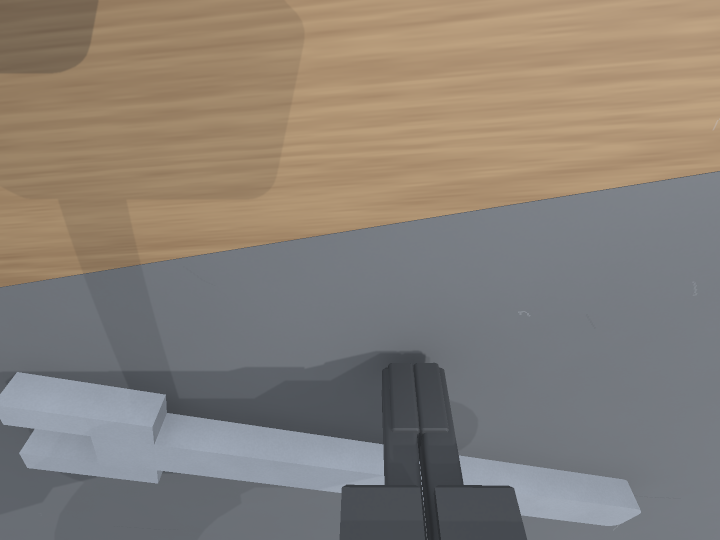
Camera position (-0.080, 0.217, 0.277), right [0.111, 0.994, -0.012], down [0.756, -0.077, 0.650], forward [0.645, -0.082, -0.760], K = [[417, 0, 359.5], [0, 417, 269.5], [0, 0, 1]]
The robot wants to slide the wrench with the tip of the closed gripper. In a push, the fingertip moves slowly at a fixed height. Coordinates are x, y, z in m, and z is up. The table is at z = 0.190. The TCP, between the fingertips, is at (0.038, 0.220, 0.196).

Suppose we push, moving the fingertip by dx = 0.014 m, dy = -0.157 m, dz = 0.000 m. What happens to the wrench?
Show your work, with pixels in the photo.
The push goes from (411, 379) to (2, 422).
In the photo, it goes mostly left.
The center of mass is at (331, 464).
The push's line passes above the center of mass.
Pushing left, above the center of mass, turns it counterclockwise.
Answer: It slides, and turns counterclockwise by about 15° (seen from above).

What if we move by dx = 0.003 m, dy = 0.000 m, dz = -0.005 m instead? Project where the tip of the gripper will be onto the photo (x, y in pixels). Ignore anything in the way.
(410, 372)

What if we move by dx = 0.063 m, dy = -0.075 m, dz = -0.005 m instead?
(249, 460)

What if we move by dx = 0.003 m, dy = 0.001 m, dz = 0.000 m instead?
(415, 383)
